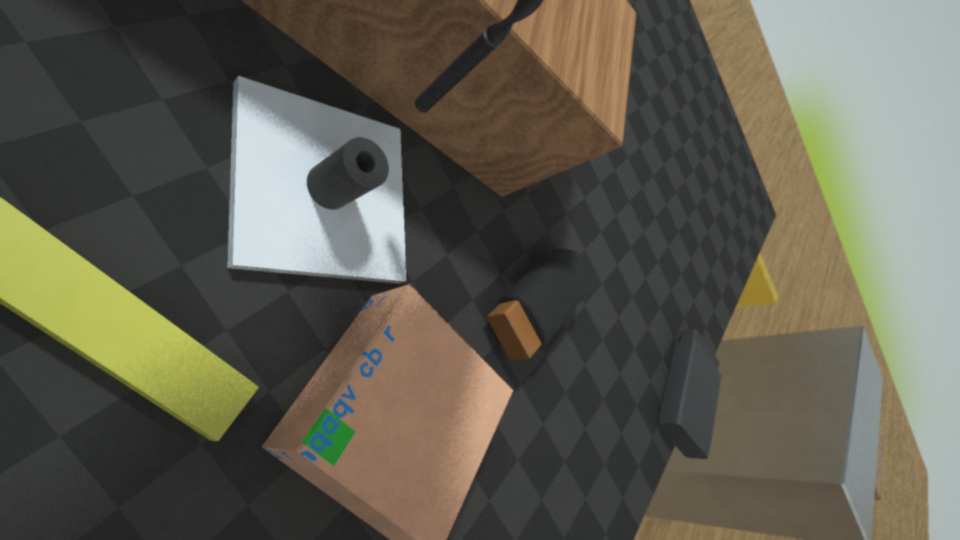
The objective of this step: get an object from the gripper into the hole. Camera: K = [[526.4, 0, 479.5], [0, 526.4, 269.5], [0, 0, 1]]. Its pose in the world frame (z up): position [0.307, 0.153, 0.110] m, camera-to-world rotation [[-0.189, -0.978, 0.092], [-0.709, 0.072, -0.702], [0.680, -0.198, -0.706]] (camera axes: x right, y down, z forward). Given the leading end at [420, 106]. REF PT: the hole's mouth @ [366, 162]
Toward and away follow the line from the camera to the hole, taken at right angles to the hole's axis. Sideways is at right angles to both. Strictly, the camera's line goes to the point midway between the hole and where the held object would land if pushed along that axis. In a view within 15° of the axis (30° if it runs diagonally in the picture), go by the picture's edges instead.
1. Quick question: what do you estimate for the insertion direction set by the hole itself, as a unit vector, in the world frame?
[0.00, 0.00, -1.00]
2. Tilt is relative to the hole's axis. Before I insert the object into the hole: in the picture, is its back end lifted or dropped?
Lifted
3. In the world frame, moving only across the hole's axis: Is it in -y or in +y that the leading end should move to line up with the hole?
+y
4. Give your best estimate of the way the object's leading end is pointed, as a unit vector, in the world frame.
[-0.11, -0.04, -0.99]
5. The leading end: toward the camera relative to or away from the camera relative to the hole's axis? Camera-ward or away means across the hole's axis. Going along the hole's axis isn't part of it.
away
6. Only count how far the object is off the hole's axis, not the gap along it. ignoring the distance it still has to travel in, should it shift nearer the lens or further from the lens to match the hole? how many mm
nearer the lens, 12.1 mm
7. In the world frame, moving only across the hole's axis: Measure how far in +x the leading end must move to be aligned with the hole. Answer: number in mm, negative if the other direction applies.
-9.2
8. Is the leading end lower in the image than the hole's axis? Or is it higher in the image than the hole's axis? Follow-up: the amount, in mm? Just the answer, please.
higher, 3.3 mm
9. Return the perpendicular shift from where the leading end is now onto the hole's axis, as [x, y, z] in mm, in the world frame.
[-9.2, 8.5, 0.0]
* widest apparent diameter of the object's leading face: 17 px
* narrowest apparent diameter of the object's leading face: 11 px
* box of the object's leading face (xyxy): [413, 98, 427, 113]
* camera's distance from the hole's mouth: 11.6 cm
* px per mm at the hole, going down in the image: 4.9
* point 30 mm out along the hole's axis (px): [458, 102]
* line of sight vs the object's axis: 48 deg
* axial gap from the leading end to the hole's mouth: 10.7 mm
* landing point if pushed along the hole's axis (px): [392, 126]
